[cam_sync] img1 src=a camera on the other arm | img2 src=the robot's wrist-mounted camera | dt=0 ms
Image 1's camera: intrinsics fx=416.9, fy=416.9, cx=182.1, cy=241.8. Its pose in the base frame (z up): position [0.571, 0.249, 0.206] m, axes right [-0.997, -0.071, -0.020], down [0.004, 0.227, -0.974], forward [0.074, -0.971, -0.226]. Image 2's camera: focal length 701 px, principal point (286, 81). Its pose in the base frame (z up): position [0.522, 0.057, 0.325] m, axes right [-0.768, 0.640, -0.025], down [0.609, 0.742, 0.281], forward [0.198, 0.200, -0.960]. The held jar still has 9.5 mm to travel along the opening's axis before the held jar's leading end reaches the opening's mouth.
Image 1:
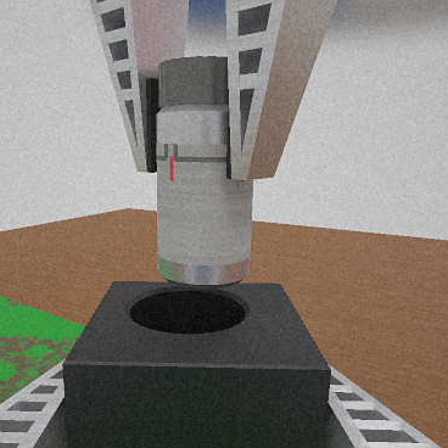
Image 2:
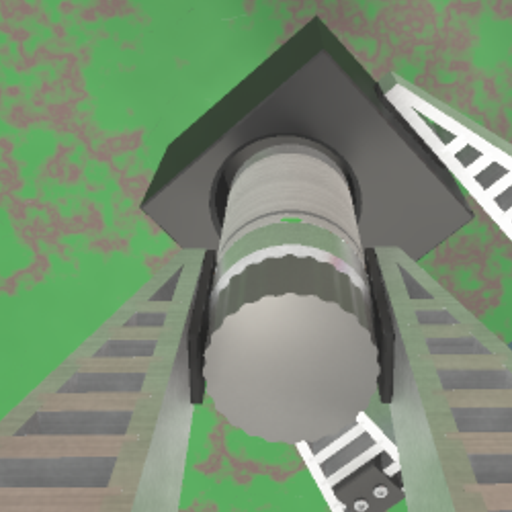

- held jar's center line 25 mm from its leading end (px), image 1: (204, 201)
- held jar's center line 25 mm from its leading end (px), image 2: (290, 246)
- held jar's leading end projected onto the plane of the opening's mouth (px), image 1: (202, 302)
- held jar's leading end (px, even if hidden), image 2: (289, 197)
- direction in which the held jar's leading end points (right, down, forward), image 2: [0.00, -0.27, 0.96]
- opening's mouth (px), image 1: (187, 306)
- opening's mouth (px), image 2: (285, 204)
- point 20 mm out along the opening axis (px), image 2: (285, 241)
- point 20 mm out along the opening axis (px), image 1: (187, 248)
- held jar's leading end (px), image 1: (203, 275)
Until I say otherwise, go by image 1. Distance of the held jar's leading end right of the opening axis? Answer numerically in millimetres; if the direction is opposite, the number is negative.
5.2
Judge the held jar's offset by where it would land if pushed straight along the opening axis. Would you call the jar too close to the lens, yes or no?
No
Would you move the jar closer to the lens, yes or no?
Yes
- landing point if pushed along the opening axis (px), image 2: (289, 182)
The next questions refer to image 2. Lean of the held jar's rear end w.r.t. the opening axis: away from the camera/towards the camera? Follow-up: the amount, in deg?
0.0°
